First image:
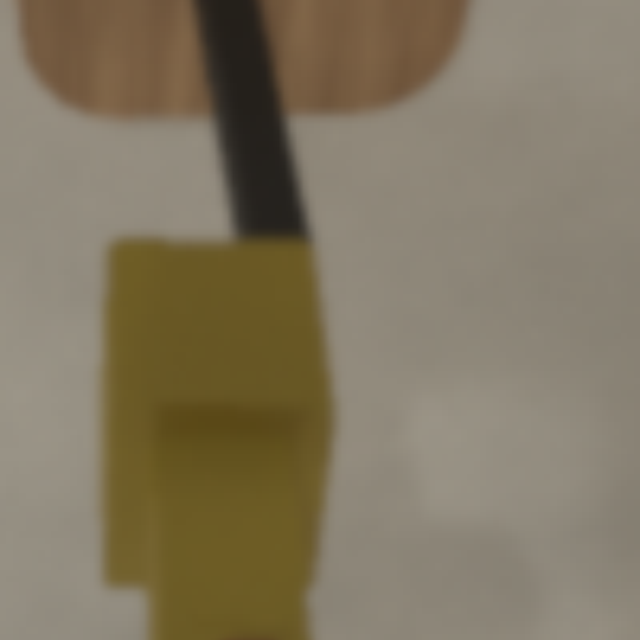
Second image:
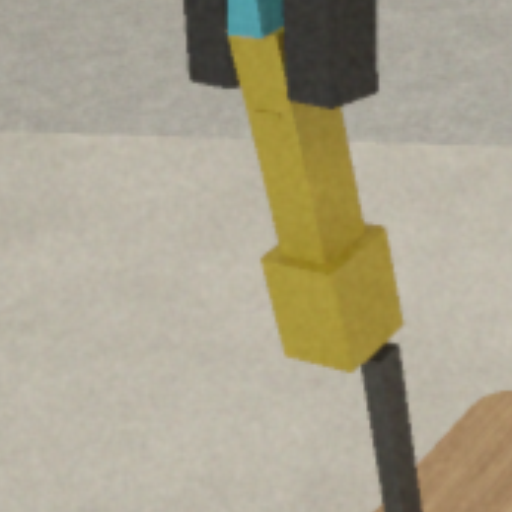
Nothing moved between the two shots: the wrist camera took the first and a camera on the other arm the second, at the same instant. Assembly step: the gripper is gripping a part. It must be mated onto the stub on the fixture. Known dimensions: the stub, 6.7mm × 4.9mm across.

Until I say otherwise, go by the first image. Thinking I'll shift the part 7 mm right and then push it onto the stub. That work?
Not yet. Tilt the part's back end 3° right, pivoting on its leading end. Then make that move, and slide it straight on.
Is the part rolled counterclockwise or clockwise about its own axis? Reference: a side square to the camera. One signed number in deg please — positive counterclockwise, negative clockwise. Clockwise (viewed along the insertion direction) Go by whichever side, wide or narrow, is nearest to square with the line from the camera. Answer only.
-7
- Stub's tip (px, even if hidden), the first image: (284, 300)
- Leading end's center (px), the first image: (204, 332)
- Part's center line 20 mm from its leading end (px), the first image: (215, 490)
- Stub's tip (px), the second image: (379, 350)
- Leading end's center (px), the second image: (344, 340)
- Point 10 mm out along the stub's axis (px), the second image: (373, 306)
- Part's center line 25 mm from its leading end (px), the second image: (319, 225)
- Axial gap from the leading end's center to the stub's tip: 2 mm
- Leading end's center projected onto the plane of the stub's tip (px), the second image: (346, 347)
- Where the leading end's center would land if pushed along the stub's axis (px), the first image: (202, 320)
